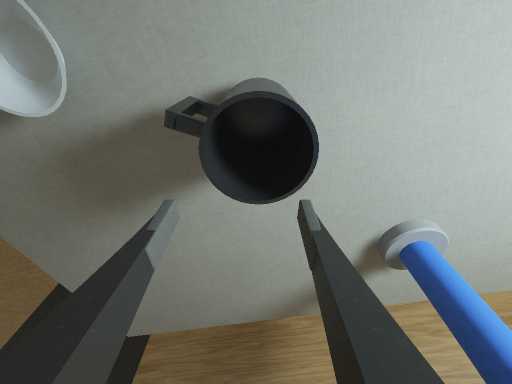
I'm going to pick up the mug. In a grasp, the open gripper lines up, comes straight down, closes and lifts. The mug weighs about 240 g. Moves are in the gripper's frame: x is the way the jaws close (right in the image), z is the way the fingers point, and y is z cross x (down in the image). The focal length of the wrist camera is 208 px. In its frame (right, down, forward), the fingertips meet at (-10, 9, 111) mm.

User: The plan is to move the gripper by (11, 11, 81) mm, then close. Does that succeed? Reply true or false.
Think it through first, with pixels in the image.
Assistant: Open fingertips: (222, 163) and (293, 163)
Their height above the table: 57 mm
Way in: a finger hits the mug at (214, 185).
Answer: false

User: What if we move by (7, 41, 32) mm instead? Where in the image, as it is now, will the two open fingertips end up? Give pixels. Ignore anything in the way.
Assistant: (211, 225) and (294, 226)

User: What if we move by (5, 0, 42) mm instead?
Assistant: (204, 172) and (295, 172)

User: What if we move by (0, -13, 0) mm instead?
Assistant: (172, 187) and (300, 187)

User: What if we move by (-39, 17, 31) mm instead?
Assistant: (142, 200) and (233, 200)

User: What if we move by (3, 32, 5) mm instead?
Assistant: (195, 243) and (295, 243)

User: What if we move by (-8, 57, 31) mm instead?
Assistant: (194, 241) and (274, 241)

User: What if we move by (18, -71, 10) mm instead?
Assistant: (196, 47) and (360, 47)

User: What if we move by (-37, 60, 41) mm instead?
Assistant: (164, 234) and (239, 235)
